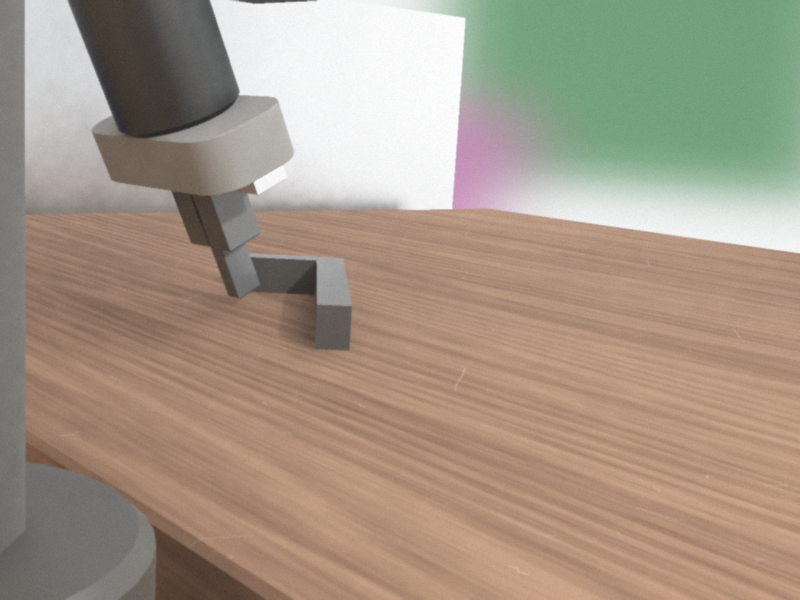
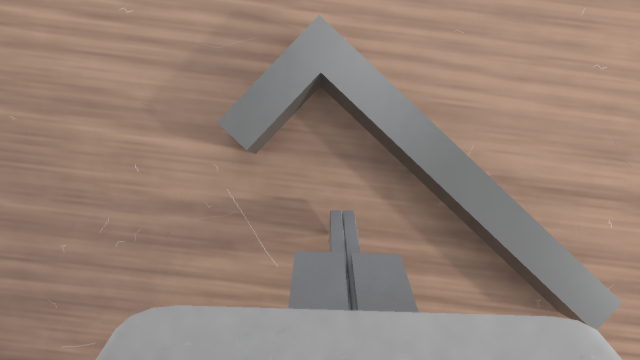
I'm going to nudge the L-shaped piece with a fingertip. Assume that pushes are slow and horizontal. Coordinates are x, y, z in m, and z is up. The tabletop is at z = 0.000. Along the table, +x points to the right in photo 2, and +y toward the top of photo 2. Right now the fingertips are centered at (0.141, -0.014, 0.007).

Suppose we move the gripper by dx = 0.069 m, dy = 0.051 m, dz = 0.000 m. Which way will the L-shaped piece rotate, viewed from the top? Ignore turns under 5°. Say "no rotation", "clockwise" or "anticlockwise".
anticlockwise

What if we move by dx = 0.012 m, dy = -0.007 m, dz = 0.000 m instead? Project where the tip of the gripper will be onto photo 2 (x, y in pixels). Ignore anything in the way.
(373, 243)

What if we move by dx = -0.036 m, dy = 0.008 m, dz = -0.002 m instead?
(246, 202)

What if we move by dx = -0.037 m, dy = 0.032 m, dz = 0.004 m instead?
(240, 138)

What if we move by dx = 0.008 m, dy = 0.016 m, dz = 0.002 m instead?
(363, 182)
